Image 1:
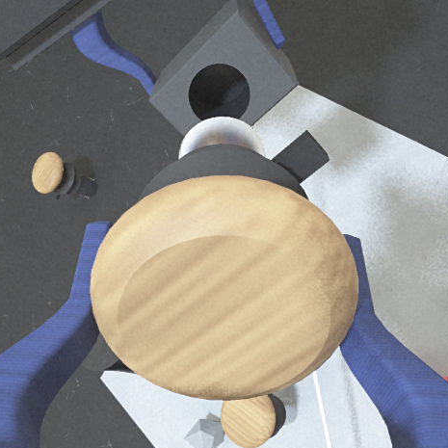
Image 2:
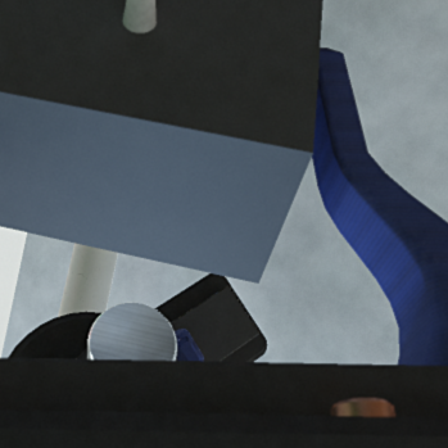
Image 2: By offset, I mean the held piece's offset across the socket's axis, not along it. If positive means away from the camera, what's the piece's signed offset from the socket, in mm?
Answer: -3.9 mm
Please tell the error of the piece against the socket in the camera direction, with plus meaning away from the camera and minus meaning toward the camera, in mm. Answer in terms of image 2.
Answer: -3.9 mm
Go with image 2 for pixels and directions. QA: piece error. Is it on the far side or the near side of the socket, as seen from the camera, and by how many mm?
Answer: Near side, 3.9 mm
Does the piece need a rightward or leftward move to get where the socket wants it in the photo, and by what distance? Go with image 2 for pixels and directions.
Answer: Leftward, 3.6 mm
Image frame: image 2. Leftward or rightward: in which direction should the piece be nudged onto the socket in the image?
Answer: Leftward
